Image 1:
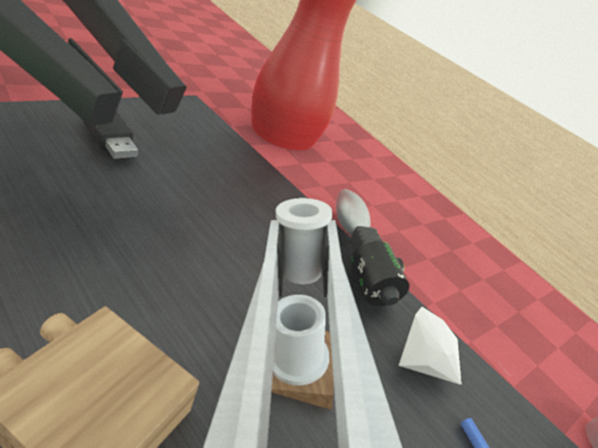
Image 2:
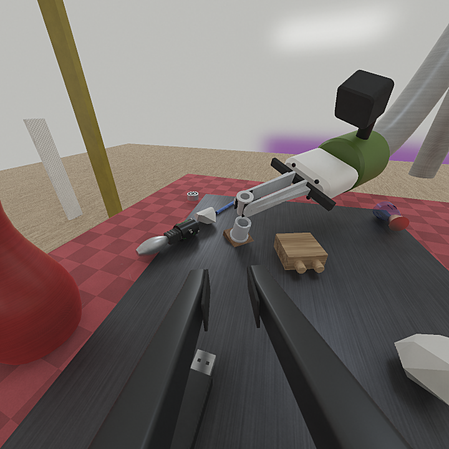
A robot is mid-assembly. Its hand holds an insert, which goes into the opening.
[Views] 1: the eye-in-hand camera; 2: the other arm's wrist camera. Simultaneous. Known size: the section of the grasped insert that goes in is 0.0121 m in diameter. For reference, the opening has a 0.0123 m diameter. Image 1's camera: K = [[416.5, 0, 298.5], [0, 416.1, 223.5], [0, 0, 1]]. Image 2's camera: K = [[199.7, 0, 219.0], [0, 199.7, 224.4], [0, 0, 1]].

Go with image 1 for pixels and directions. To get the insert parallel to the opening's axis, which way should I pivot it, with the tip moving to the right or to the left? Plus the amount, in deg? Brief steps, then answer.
Tip at [302, 272]
20 mm back along its center line: [303, 216]
If it were straight, that would be at [302, 221]
The difference has a component of 1.4 px to the right
At about 3.42 px/mm, that's 1.4 / 3.42 = 0.4 mm
Its rear end leans asin(0.4 / 20) = 1° that way, so its tip points to the left
Final answer: 1 degree right
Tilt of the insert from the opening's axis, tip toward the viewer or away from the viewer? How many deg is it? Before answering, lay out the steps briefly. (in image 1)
If it were straight, the insert would be seen about 47° from end-on
It's seen about 55° from end-on
Its rear end leans 55 - 47 = 8° away from the viewer, so its tip points toward the viewer
Final answer: 8 degrees toward
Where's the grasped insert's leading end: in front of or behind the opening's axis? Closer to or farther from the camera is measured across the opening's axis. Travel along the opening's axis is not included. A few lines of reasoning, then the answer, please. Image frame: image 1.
Image 1: tip at [302, 272], opening at [298, 313]
Image 2: tip at [242, 212], opening at [243, 221]
Let g be the gap along the axis, d the offset away from image 1's camera, and s the offset to the right in image 1
s ≈ 1.4 mm
In image 1 it looks 12.8 mm out along the axis: 0.66 g + 0.75 d - 0.01 s = 12.8
In image 2 it looks 9.2 mm out along the axis: 0.72 g - 0.53 d + 0.45 s = 9.2
Solving: g = 14.9 mm, d = 4.0 mm
Final answer: Behind
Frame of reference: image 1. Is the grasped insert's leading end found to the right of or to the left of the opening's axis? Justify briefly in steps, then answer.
Tip at [302, 272], opening at [298, 313]
Gap along the axis ≈ 14.8 mm
Pushed straight in, it lands at [302, 304]
Its miss has a component of 4.3 px to the right
Scale that way ≈ 2.99 px/mm
Offset = 4.3 / 2.99 = 1.4 mm
Final answer: Right
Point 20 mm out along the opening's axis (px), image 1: [297, 268]
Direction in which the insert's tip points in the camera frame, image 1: [-0.02, 0.88, 0.48]
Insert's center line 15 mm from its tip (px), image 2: [244, 201]
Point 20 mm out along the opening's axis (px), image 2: [247, 208]
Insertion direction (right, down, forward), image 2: [-0.14, 0.67, 0.73]
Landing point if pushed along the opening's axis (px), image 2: [239, 222]
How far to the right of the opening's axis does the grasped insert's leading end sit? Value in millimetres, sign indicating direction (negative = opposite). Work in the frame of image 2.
-3.7
